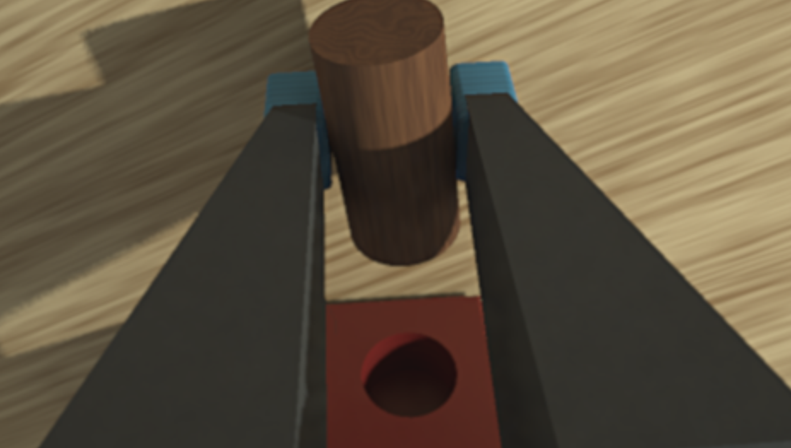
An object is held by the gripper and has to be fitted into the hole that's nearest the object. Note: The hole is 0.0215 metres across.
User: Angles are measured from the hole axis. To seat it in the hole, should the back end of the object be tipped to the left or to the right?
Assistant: right

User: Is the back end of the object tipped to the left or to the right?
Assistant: left

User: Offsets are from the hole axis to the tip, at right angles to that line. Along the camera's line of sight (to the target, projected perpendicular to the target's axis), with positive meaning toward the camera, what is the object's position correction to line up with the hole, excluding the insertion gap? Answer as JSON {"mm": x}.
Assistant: {"mm": 2}
